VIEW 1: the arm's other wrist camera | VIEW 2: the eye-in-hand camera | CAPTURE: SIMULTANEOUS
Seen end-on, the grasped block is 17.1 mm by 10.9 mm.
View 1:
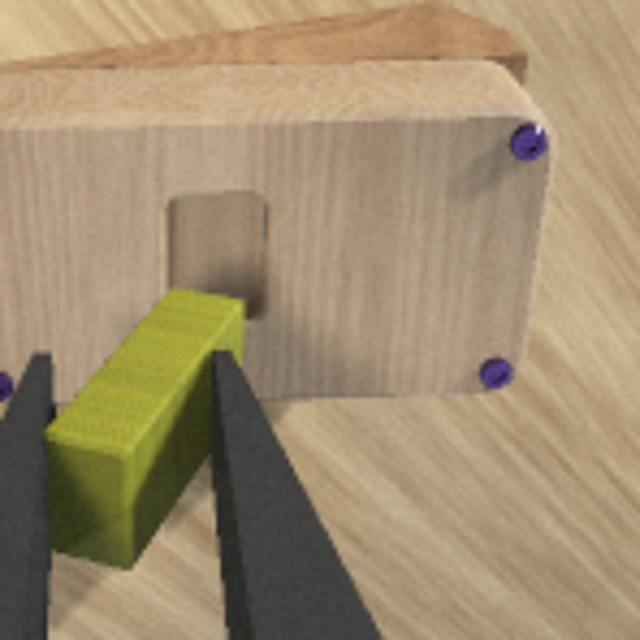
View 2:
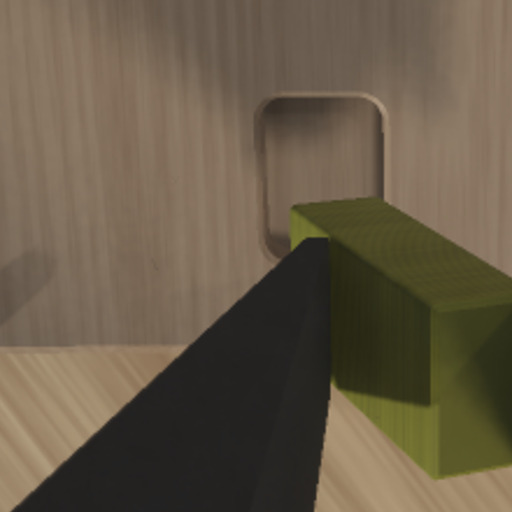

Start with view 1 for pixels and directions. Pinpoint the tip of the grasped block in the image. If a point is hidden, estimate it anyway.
(207, 346)

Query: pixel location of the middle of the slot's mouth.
(216, 261)

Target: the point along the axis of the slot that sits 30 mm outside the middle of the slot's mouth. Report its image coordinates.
(230, 354)

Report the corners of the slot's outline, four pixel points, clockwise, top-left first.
(165, 197), (269, 194), (264, 321), (167, 324)

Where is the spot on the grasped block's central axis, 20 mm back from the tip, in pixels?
(151, 419)

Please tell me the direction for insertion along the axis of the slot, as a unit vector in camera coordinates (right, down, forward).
[-0.01, -0.52, 0.85]

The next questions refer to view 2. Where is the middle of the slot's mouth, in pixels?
(322, 181)

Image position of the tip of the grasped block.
(335, 272)

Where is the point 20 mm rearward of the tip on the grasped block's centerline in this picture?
(403, 324)

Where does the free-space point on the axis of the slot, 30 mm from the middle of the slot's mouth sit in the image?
(306, 244)

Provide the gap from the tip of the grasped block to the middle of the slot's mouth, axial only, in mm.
32.3

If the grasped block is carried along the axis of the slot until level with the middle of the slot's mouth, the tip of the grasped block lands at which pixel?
(348, 201)

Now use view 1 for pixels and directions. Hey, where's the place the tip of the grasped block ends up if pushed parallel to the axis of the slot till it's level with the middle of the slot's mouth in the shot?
(195, 247)

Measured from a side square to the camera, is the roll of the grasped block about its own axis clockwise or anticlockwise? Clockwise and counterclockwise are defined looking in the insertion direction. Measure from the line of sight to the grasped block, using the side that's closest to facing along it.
Anticlockwise

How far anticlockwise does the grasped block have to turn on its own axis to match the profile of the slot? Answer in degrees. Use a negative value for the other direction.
+0.7

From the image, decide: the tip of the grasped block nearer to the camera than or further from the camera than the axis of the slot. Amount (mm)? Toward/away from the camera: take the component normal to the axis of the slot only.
3.0 mm nearer

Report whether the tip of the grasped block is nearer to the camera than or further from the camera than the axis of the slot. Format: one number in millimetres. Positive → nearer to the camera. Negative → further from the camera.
+3.0

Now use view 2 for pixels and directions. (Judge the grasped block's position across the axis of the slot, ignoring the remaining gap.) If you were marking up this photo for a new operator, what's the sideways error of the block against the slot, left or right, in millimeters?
Right, 3.4 mm

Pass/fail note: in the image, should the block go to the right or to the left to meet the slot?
To the left
